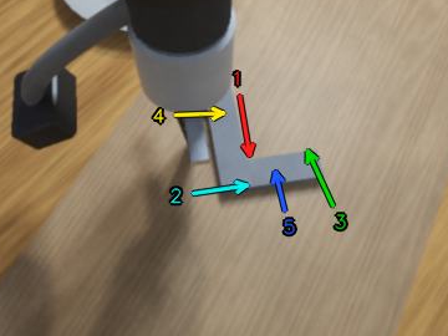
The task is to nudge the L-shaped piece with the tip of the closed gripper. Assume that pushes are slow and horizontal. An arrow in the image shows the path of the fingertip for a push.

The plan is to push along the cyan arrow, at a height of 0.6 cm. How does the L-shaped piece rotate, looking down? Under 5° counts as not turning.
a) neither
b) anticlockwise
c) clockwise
b
